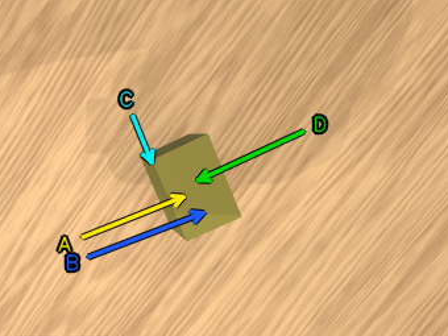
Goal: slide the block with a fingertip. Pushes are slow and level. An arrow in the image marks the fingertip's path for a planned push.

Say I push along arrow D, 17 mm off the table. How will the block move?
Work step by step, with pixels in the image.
The push goes from (303, 131) to (198, 180).
In the image, it goes mostly left.
The center of mass is at (187, 185).
The push's line passes through the center of mass.
Pushing left, through the center of mass, slides it with almost no turn.
Answer: It slides along with almost no turn.
